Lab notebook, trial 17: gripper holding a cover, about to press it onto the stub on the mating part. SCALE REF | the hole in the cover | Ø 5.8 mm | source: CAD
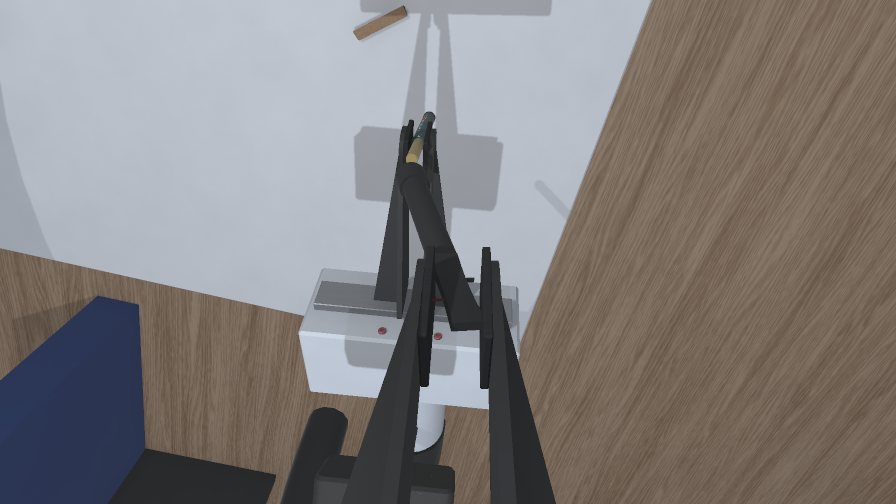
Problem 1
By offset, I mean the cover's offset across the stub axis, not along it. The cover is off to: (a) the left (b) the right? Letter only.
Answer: b
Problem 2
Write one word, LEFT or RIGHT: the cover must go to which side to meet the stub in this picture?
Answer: LEFT
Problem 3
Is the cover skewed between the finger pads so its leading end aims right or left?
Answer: Left
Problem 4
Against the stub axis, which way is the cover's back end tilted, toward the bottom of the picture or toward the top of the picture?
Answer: Down
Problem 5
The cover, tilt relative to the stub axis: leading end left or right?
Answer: Left
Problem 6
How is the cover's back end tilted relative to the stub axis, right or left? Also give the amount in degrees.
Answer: 16 degrees right
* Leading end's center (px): (410, 175)
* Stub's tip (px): (411, 159)
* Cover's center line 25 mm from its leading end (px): (423, 208)
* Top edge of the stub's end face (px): (411, 154)
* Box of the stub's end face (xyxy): [406, 154, 416, 164]
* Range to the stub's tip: 23.6 cm
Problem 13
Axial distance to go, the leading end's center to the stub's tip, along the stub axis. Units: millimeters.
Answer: Can't tell exactly when looking along the axis: probably 22 to 46 mm. A side view would settle it.
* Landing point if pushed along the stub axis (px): (416, 159)
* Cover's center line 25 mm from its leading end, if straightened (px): (402, 194)
